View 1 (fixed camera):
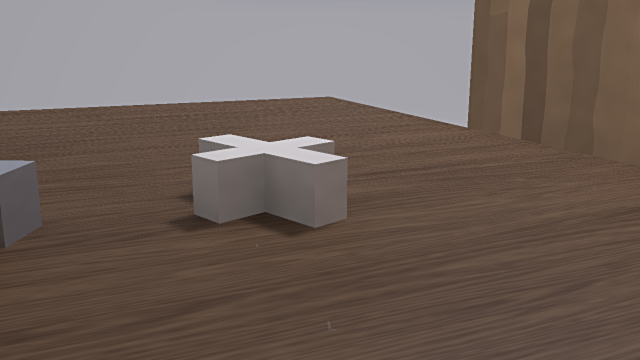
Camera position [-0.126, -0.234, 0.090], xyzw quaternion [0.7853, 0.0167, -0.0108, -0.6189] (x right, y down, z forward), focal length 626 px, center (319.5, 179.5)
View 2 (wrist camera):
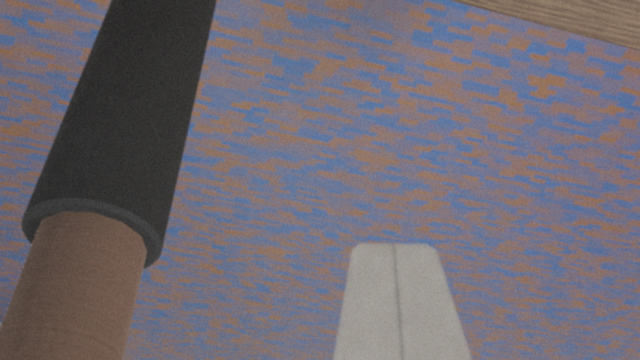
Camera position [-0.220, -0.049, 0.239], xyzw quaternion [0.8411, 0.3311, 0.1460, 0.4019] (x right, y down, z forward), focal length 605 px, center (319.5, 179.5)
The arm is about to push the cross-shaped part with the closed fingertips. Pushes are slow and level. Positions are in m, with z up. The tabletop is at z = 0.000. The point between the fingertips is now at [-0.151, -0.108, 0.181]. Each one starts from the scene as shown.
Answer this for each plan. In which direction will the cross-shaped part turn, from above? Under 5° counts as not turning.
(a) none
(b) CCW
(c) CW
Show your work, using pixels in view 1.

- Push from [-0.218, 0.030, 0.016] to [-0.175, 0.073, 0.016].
Center of mass: [267, 175]
Path: [134, 200] to [246, 179]
The line of the push goes through the center of mass.
That leaves almost no lever to turn it.
Answer: a

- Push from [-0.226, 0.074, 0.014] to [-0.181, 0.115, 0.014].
Center of mass: [267, 175]
Path: [146, 180] to [246, 164]
Looking along the push, its line passes 0.034 m left of the center of mass.
Pushing on the left turns it clockwise.
Answer: c

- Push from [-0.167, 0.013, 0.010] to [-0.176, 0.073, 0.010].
Center of mass: [267, 175]
Path: [242, 226] to [244, 190]
Looking along the push, its line passes 0.012 m left of the center of mass.
Pushing on the left turns it clockwise.
Answer: c
